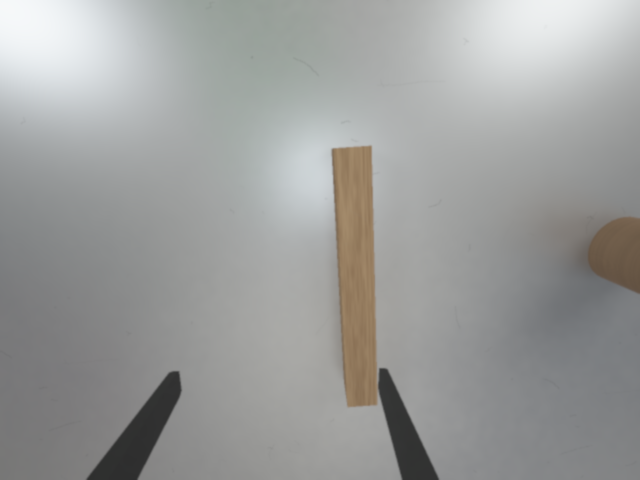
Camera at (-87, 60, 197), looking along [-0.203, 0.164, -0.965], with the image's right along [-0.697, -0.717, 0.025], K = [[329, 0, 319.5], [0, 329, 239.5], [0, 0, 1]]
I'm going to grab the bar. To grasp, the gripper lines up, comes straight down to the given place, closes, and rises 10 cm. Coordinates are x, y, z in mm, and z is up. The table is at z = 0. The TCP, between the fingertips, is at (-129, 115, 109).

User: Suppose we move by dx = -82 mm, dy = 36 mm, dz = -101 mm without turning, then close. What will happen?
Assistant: It's held firmly, and lifts cleanly.
